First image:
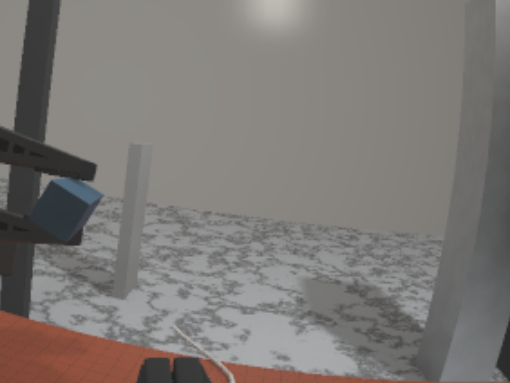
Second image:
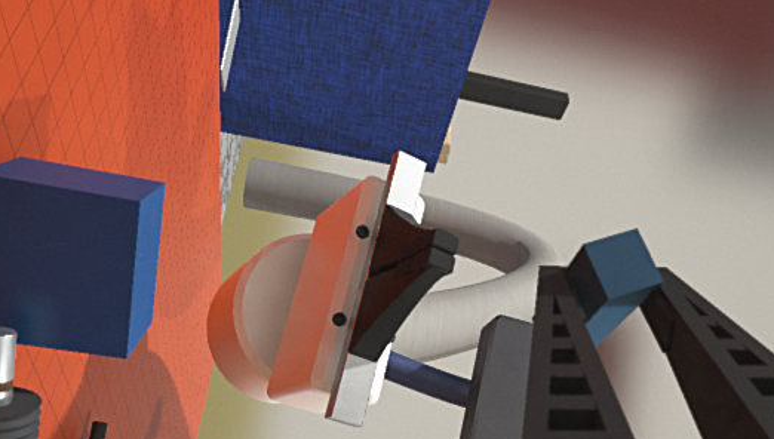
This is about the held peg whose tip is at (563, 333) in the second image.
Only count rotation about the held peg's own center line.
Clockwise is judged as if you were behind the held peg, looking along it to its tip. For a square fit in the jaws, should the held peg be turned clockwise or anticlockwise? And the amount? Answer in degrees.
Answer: clockwise, 20°

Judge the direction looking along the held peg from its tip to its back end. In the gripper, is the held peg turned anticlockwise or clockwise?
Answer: clockwise

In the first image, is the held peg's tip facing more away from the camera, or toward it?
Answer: toward

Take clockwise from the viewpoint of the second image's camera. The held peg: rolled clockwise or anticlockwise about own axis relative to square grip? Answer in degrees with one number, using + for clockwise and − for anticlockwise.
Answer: -20

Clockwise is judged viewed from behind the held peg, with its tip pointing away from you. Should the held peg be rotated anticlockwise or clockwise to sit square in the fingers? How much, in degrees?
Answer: clockwise, 20°
